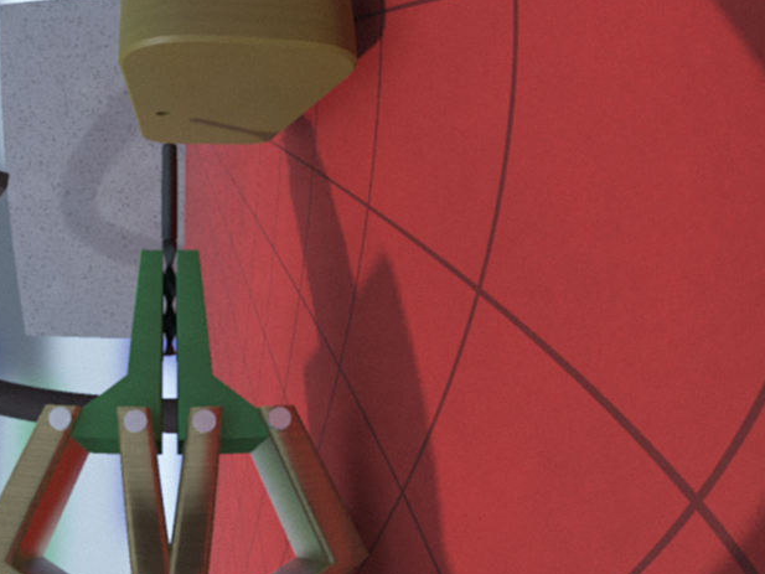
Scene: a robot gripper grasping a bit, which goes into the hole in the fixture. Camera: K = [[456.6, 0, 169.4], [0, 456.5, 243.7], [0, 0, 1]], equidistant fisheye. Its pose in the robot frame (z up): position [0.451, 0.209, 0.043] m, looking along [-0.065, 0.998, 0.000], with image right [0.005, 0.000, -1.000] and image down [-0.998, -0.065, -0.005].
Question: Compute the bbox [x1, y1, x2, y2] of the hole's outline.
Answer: [156, 111, 173, 116]
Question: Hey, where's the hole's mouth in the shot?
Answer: (164, 113)
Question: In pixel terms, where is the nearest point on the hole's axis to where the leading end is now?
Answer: (164, 143)
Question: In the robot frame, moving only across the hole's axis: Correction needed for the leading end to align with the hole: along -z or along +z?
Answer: +z
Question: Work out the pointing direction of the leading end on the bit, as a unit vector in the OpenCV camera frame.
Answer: [0.00, -1.00, -0.04]
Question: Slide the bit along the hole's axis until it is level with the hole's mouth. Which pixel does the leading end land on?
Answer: (169, 114)
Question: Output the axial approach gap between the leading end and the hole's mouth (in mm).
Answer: 8.0 mm
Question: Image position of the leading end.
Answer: (169, 144)
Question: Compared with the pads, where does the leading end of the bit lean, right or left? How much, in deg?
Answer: 0°
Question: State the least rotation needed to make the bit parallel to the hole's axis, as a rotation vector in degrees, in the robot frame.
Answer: [0, 0, 0]
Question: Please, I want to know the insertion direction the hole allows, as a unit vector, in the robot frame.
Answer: [1.00, 0.02, 0.00]
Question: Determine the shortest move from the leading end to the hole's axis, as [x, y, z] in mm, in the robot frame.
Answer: [0.0, -0.9, 1.3]
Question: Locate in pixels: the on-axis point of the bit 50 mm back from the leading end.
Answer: (169, 335)
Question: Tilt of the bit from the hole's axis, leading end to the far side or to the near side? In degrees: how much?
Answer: 0°
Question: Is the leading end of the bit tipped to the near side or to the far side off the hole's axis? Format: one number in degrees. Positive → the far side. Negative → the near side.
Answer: 0
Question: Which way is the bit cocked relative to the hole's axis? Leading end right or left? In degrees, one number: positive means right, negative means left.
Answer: 0
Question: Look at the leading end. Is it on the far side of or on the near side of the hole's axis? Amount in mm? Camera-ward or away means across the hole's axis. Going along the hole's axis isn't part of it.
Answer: Far side, 0.9 mm
